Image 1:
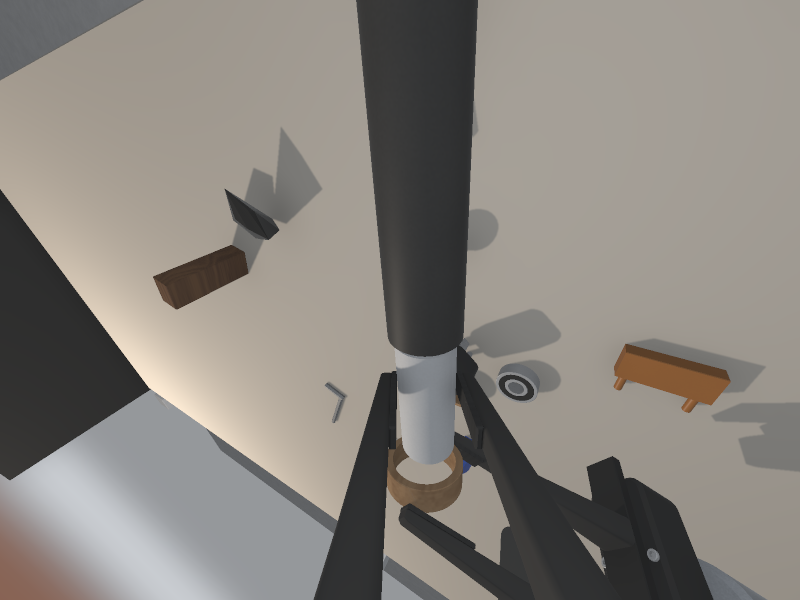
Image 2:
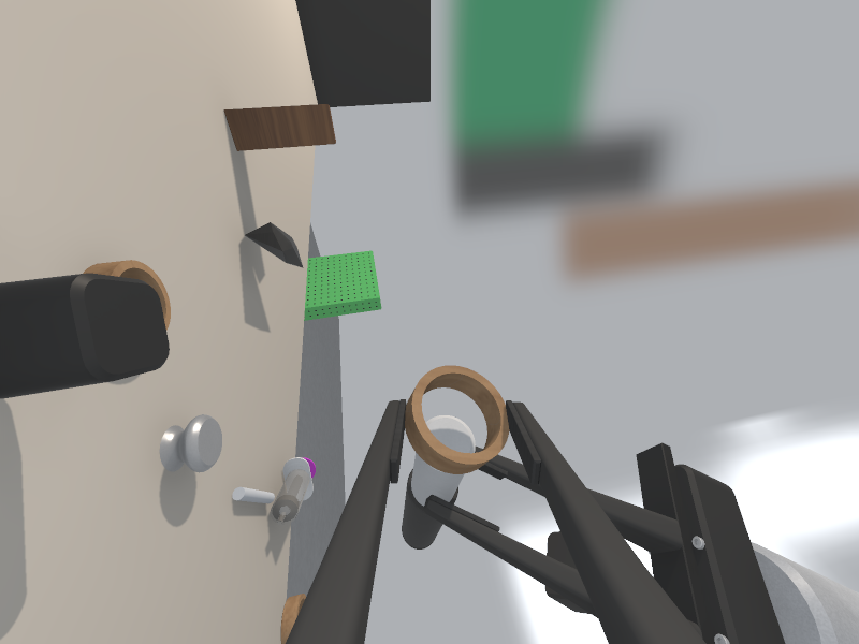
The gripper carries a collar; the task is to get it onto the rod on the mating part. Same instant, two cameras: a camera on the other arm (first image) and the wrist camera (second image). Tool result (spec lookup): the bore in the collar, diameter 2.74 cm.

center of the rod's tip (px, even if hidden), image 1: (428, 443)
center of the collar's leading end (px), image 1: (424, 457)
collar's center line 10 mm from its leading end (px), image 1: (423, 476)
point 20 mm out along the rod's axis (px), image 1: (428, 473)
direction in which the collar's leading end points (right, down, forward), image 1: [-0.01, -0.97, -0.26]
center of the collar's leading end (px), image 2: (450, 423)
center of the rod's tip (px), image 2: (447, 440)
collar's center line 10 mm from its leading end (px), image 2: (461, 410)
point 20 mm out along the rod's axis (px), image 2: (455, 414)
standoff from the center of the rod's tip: 9.9 mm
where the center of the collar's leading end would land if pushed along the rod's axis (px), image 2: (447, 434)
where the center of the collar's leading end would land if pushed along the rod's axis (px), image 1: (423, 442)

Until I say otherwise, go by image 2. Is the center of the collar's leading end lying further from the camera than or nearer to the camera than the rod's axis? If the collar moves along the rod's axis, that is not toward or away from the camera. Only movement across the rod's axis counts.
further

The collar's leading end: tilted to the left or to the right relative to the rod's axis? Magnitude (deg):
left, 12°

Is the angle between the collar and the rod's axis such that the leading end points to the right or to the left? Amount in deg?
left, 12°
